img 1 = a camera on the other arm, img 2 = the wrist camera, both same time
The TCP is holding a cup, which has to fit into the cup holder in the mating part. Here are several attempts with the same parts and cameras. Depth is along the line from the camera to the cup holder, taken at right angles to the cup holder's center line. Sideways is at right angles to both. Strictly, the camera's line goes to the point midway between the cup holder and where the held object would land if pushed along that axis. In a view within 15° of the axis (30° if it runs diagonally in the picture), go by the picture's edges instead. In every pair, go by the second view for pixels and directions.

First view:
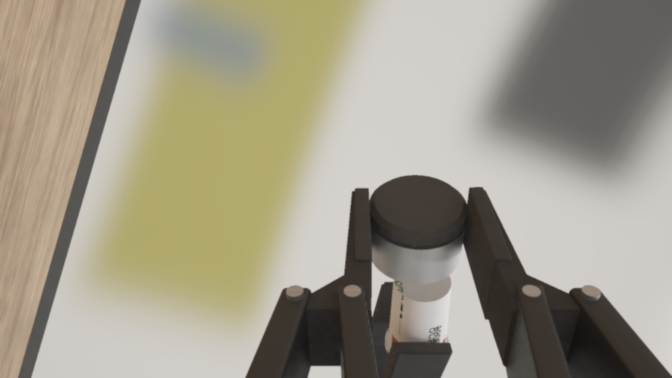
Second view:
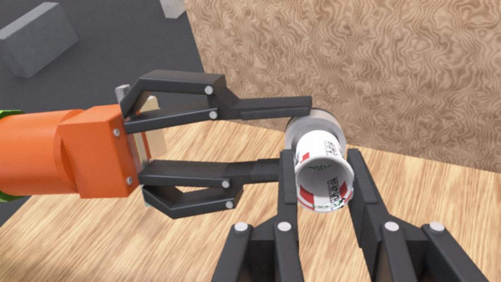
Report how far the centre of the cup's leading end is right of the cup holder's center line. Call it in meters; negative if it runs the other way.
0.0010
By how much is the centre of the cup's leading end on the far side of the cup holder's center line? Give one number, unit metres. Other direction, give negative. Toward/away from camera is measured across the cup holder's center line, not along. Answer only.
-0.0043

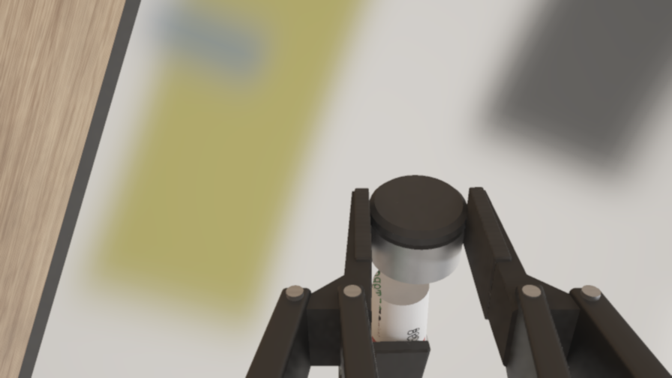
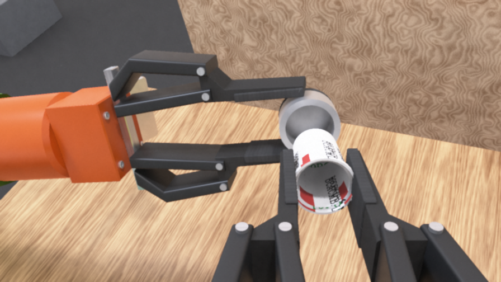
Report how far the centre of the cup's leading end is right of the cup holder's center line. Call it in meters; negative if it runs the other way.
0.0000
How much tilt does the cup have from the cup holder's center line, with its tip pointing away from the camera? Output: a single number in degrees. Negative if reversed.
0.0
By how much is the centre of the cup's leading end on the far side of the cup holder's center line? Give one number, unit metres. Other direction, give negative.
0.0042

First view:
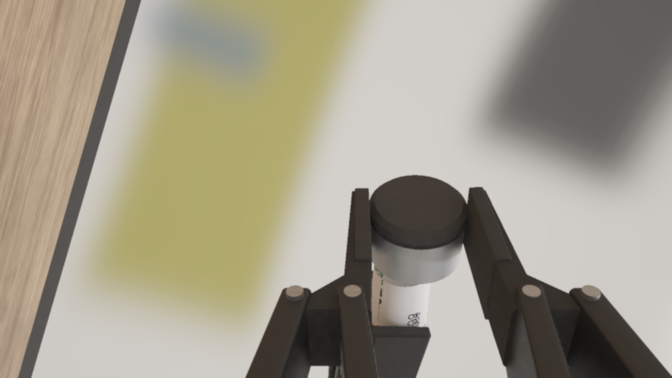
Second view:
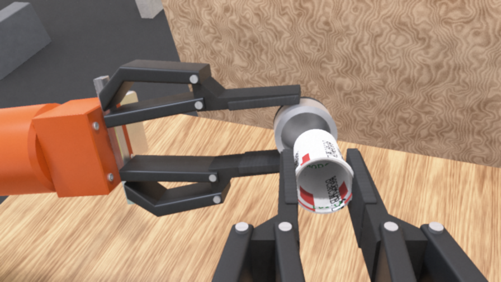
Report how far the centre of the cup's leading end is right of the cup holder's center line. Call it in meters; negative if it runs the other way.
0.0024
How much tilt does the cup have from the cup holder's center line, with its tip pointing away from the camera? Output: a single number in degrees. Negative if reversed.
-1.3
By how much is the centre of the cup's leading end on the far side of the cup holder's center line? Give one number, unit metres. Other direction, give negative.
0.0042

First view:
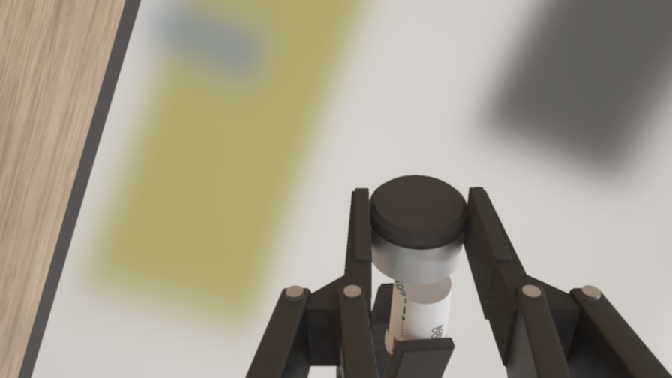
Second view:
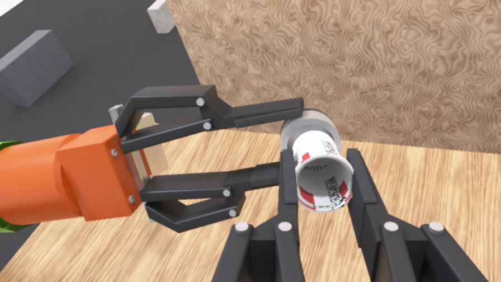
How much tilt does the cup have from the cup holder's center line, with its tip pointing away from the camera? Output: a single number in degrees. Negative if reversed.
0.0
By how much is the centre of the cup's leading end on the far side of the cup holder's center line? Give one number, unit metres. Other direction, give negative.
-0.0046

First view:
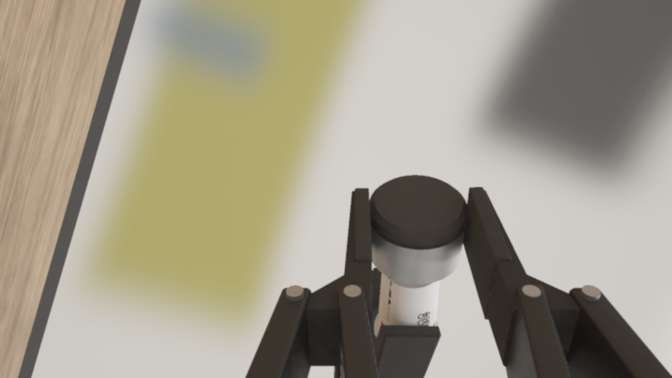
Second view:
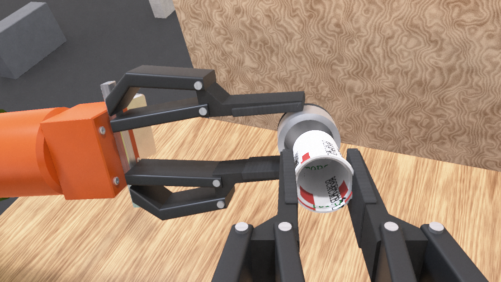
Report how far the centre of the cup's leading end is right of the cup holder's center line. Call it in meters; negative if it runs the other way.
0.0020
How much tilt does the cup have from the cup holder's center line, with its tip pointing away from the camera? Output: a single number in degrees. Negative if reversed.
0.0
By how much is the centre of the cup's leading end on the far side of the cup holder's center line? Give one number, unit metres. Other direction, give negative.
0.0006

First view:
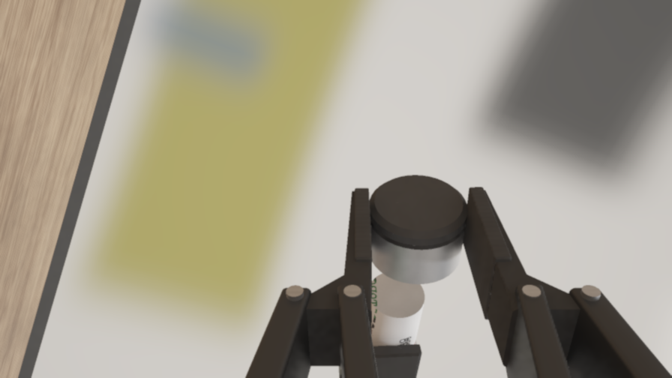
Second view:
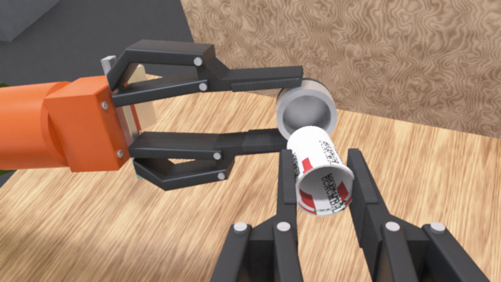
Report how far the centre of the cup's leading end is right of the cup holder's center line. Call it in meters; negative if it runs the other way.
-0.0019
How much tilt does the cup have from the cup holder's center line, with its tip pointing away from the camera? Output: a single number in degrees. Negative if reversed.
-5.1
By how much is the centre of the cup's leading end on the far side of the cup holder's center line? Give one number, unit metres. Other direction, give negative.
0.0056
